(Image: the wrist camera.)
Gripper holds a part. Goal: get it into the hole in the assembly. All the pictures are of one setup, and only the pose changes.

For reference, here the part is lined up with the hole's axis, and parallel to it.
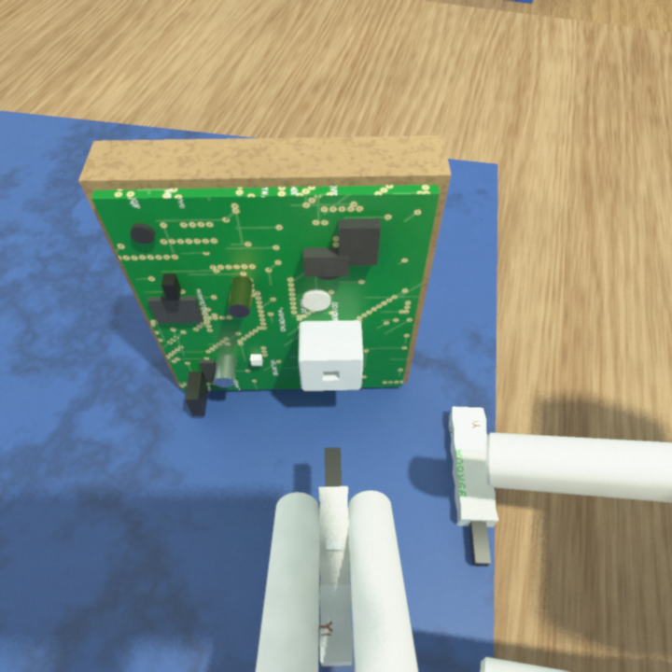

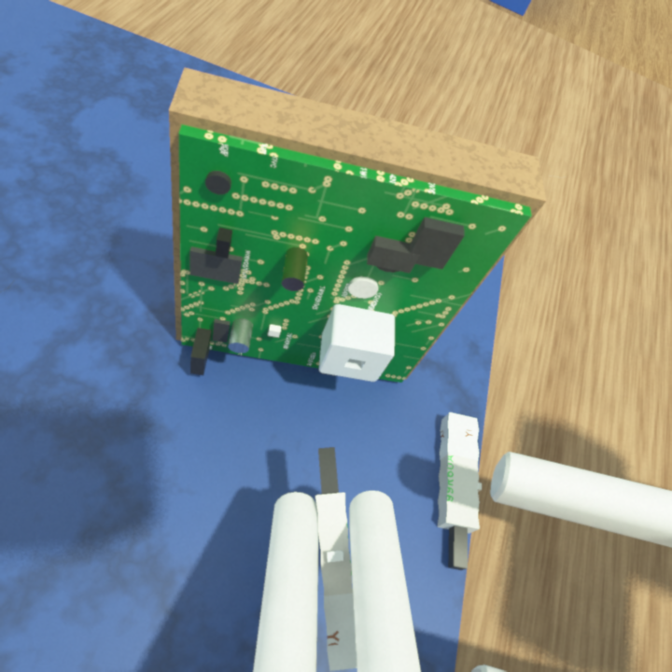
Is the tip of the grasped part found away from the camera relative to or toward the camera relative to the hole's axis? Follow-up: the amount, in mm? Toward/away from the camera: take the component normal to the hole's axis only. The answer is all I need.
Toward, 1 mm
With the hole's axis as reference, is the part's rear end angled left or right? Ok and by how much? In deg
Right, 9 degrees
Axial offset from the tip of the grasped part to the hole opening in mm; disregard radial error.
22 mm

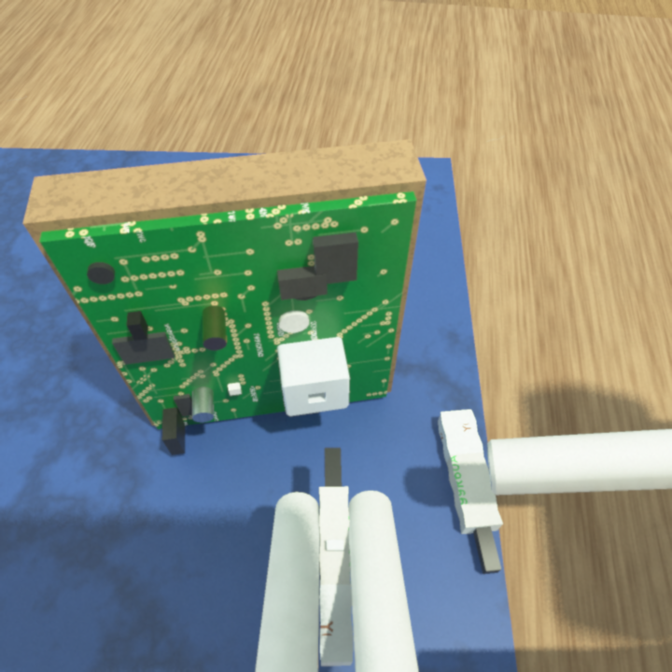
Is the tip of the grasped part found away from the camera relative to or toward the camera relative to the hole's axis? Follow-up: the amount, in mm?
Away, 3 mm
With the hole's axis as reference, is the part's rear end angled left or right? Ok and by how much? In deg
Left, 8 degrees
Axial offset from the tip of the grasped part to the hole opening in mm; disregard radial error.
12 mm

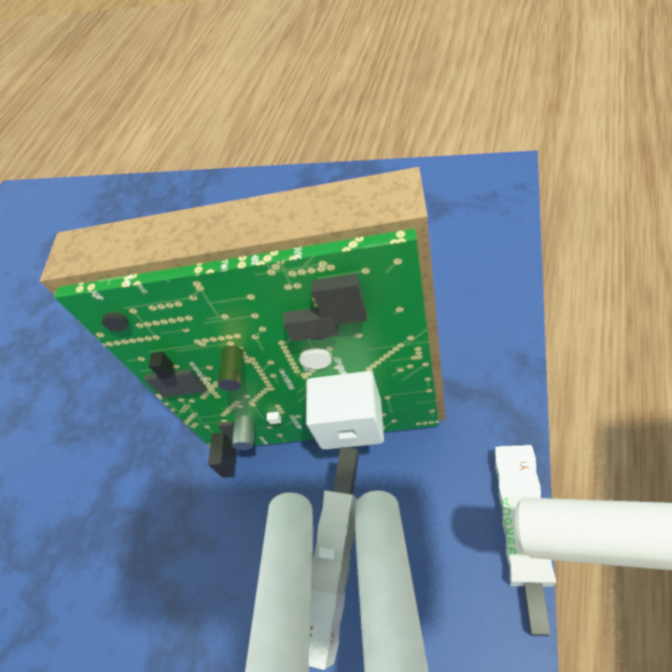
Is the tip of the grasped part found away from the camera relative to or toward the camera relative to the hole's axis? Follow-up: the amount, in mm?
Toward, 1 mm
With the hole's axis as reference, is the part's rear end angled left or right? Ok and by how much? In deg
Left, 12 degrees
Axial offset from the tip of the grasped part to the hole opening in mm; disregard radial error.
4 mm

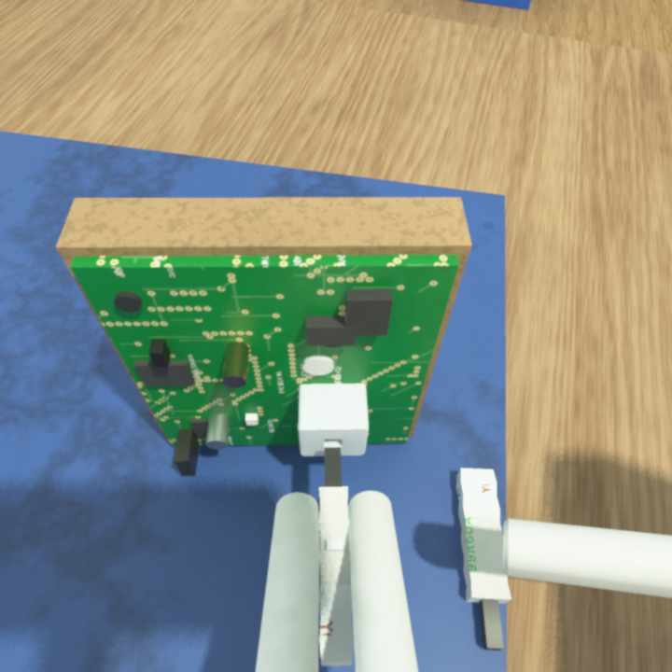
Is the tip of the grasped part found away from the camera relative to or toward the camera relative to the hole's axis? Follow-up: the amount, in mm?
0 mm
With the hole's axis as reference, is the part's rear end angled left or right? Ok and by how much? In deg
0 degrees
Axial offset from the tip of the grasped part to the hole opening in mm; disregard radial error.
2 mm
